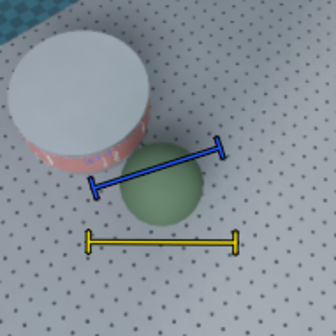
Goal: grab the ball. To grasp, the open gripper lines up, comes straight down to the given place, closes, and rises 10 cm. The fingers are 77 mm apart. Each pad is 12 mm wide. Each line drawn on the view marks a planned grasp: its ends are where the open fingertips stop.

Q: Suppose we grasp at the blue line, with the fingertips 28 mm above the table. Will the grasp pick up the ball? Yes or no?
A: Yes
